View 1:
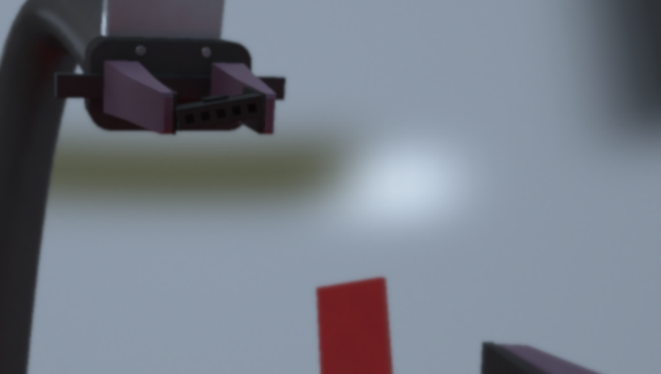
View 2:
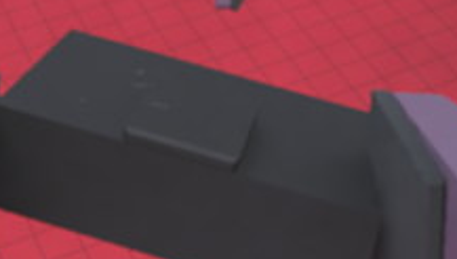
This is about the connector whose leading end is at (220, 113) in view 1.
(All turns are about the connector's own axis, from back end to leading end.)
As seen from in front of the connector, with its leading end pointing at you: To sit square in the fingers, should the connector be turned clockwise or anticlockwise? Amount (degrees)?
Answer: 10° clockwise
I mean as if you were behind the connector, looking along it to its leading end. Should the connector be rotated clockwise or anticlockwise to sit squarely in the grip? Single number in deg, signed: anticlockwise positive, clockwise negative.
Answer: 10
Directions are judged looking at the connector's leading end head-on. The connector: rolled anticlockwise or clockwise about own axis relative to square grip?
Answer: anticlockwise
